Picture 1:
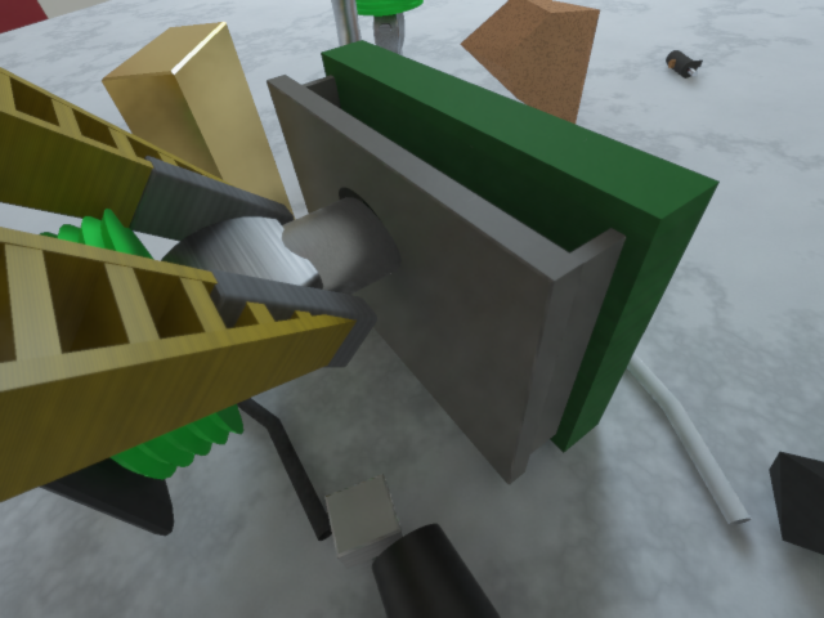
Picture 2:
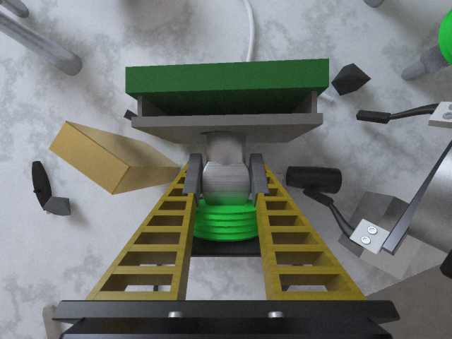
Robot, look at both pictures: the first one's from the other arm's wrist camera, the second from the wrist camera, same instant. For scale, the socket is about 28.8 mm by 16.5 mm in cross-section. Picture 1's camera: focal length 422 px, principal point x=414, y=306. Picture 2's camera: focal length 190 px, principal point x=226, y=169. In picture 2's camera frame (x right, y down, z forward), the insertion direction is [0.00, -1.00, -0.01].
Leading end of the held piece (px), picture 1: x=372, y=231
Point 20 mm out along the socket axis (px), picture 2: x=219, y=161
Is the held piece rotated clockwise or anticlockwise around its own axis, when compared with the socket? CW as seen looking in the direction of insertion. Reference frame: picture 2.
Clockwise
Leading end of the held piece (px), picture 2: x=225, y=133
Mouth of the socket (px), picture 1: x=364, y=221
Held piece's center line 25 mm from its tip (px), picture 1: x=286, y=273
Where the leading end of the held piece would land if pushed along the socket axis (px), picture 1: x=373, y=231
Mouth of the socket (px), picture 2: x=219, y=133
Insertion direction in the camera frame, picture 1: [0.82, -0.47, 0.34]
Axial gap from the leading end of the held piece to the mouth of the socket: 0.2 mm
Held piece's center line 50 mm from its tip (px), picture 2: x=226, y=202
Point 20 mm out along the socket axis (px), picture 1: x=297, y=252
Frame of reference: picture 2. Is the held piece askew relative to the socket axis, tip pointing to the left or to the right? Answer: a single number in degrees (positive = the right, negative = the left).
0.0
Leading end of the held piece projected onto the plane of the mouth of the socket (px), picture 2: x=225, y=133
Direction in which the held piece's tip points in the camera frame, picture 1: [0.82, -0.47, 0.34]
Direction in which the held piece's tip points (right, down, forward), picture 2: [0.00, -1.00, -0.01]
